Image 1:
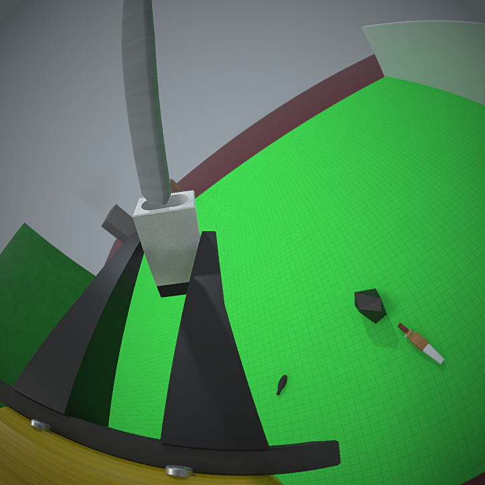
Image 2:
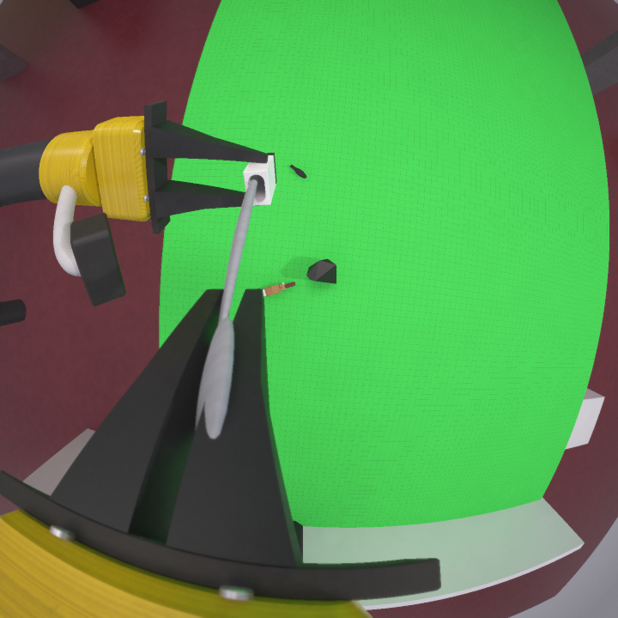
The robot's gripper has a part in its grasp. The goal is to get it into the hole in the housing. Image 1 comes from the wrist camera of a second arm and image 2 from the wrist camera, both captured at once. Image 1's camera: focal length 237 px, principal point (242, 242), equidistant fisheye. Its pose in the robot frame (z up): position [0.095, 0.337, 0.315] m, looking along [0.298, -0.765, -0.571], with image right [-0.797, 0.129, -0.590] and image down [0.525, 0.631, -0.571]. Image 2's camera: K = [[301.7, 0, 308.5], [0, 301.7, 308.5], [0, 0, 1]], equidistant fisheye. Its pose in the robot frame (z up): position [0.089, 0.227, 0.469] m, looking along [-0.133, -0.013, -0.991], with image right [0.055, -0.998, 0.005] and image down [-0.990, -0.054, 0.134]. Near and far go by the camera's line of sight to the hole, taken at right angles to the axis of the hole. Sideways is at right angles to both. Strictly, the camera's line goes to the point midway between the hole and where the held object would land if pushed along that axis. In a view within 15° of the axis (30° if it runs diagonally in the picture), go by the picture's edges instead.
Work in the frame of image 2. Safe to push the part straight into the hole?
Not yet. Tilt the part's tail end 4° left and 2° farther from the camera, pivoting on its leading end. Roll it 29° counterclockwise, as seen from its tail end. Move the part 3 mm right. Then push it straight in.
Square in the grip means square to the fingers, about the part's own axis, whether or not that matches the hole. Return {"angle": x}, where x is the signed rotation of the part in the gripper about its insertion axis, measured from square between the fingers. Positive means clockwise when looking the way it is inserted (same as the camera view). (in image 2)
{"angle": 29}
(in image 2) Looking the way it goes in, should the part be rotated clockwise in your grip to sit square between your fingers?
No
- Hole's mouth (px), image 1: (164, 201)
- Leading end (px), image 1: (158, 202)
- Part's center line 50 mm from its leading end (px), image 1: (138, 60)
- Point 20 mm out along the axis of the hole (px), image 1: (155, 150)
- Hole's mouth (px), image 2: (257, 188)
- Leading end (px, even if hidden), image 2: (251, 187)
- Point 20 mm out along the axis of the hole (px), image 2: (251, 201)
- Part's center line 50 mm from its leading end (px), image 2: (242, 224)
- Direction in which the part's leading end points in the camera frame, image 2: [-0.08, -0.68, 0.73]
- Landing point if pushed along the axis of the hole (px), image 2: (251, 186)
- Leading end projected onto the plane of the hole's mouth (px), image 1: (158, 206)
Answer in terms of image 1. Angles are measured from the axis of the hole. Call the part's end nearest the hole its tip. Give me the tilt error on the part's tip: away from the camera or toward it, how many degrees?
Toward the camera, 4°
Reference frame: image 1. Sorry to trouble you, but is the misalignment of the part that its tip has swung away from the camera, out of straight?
No
